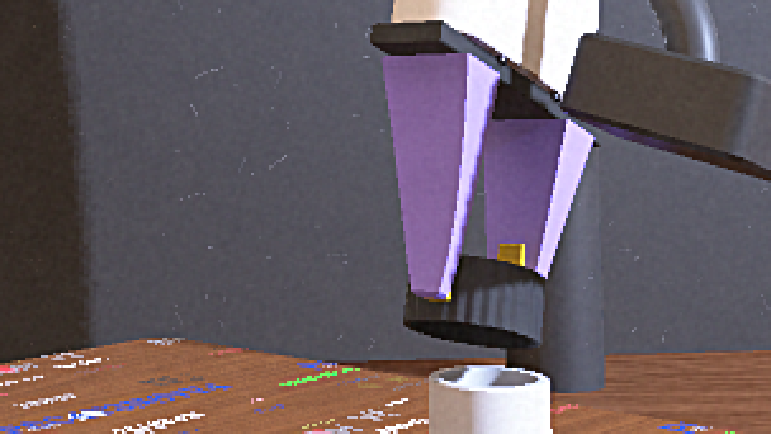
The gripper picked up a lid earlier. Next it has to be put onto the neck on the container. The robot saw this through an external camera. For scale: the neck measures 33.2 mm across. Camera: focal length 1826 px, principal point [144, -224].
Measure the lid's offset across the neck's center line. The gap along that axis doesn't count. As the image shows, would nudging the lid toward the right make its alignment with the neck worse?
No

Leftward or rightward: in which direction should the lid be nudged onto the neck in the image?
Rightward

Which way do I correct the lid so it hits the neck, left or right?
right

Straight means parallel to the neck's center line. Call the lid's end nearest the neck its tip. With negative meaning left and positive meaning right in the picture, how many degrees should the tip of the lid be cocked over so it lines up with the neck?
7°

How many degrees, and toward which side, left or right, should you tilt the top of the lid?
7 degrees, left

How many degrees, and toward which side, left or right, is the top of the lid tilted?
7 degrees, right

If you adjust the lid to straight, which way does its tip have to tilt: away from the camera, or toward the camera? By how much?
Away from the camera, 18 degrees

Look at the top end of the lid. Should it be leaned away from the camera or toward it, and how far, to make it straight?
Toward the camera, 18 degrees

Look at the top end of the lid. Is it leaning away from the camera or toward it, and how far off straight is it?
Away from the camera, 18 degrees
